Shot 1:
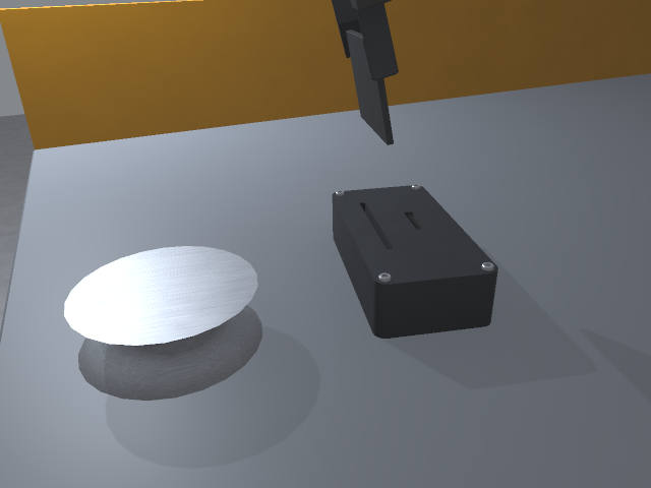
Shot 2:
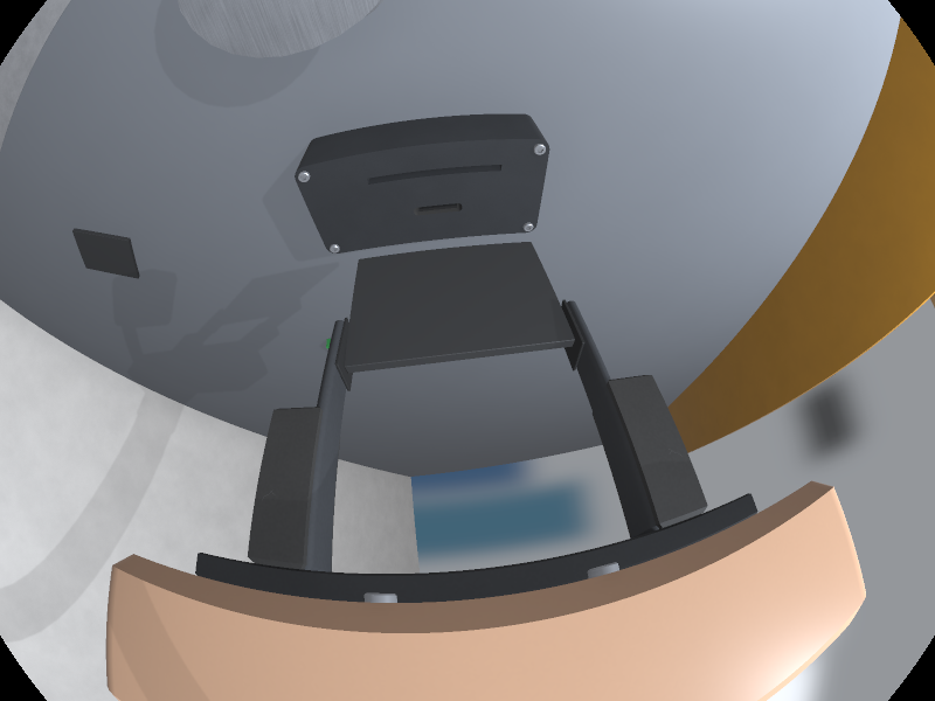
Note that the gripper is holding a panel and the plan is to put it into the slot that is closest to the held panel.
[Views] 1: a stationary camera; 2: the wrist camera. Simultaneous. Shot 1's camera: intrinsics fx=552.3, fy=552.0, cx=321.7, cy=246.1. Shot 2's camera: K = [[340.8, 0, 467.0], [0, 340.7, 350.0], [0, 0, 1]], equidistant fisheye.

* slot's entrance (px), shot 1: (375, 223)
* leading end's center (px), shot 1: (375, 129)
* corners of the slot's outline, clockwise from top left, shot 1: (359, 203), (365, 202), (393, 248), (386, 249)
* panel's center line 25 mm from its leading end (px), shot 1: (368, 84)
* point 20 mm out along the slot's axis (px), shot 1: (375, 192)
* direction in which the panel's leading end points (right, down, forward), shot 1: [0.20, 0.87, 0.44]
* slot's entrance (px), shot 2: (434, 172)
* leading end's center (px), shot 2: (445, 251)
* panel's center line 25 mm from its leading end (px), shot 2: (452, 295)
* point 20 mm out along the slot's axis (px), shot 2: (435, 195)
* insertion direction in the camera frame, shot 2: [-0.11, -0.88, 0.46]
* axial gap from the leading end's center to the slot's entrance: 57.2 mm
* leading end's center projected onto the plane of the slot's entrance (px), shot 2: (437, 171)
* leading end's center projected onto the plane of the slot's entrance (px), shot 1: (374, 222)
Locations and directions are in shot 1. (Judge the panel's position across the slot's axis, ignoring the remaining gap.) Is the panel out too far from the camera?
Yes
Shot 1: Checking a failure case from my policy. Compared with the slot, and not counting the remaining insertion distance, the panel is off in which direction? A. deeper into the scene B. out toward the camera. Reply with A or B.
A
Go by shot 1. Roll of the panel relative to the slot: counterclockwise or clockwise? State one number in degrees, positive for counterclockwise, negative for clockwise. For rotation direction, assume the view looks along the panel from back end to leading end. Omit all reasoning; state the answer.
-1
